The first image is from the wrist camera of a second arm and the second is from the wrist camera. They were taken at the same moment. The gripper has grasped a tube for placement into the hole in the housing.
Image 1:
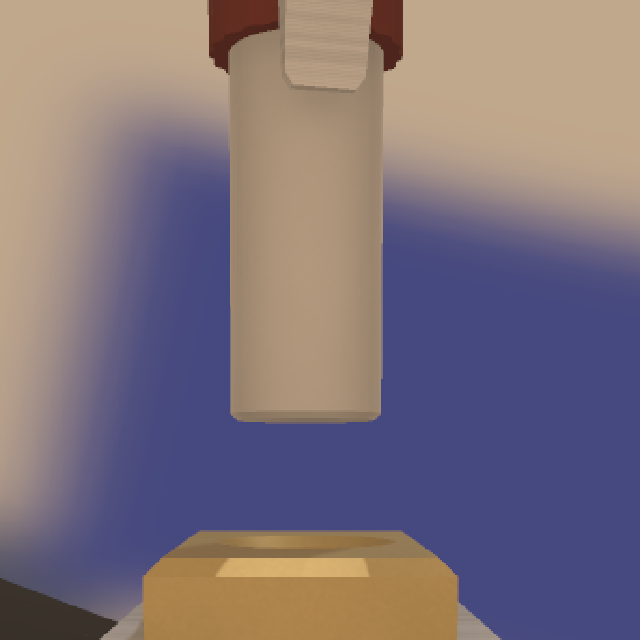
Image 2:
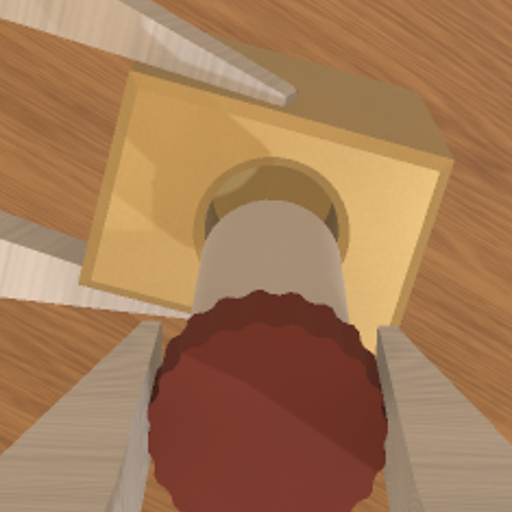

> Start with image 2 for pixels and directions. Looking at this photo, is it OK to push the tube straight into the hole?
Yes. It's lined up and straight, so guide it straight in.
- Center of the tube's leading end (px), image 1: (305, 420)
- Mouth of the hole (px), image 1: (305, 541)
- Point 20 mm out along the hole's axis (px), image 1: (305, 417)
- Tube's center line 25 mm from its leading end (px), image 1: (305, 261)
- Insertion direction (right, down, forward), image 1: [0.00, 1.00, 0.10]
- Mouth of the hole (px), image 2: (271, 233)
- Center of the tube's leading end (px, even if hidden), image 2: (270, 266)
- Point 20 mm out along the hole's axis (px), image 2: (270, 267)
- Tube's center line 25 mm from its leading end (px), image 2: (269, 316)
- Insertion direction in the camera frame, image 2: [0.01, -0.33, 0.94]
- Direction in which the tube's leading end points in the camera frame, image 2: [0.01, -0.33, 0.94]
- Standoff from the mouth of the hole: 19.5 mm
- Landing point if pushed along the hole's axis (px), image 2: (271, 233)
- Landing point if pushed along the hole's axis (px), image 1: (305, 541)
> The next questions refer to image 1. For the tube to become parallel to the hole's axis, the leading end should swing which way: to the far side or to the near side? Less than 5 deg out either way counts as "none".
none
